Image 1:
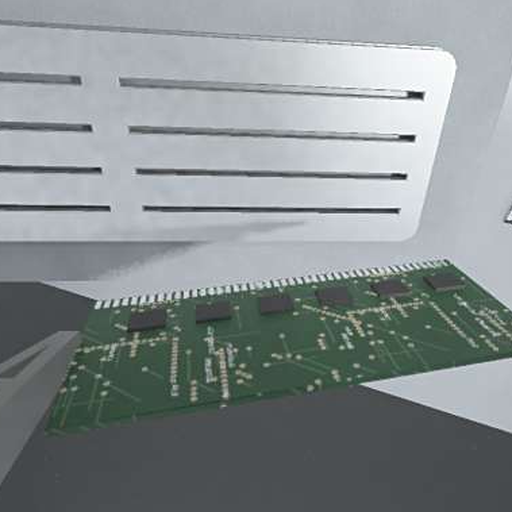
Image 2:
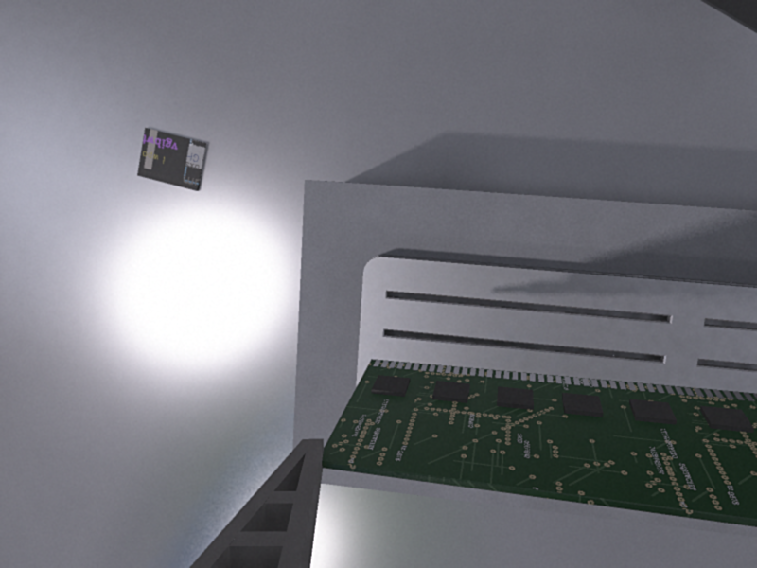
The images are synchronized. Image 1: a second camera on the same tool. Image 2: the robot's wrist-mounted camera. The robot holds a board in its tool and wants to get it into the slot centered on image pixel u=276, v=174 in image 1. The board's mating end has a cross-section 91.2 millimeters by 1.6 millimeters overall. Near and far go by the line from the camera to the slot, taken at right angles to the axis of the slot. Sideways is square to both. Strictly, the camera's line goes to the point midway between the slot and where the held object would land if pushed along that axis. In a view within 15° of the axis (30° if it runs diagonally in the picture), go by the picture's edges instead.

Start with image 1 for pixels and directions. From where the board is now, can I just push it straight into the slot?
No. Tilt the board's tail end 7 degrees to the left and 9 degrees away from the viewer, pivoting on its leading end. Twist it 3 degrees clockwise, as seen from its tail end. Shift the board 2 mm to the right and 7 mm toward the viewer. Then guide it straight in.
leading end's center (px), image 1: (284, 281)
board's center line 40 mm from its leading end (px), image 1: (323, 376)
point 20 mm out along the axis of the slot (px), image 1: (279, 201)
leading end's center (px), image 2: (556, 378)
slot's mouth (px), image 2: (520, 345)
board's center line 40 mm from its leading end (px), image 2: (570, 487)
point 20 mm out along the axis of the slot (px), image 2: (529, 364)
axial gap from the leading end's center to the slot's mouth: 52 mm
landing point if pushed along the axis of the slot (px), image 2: (525, 326)
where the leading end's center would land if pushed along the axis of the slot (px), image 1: (274, 193)
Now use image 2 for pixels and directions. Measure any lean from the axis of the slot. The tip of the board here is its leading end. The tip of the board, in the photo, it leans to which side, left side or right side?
right
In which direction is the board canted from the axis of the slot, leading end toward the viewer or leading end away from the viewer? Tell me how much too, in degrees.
toward, 5 degrees
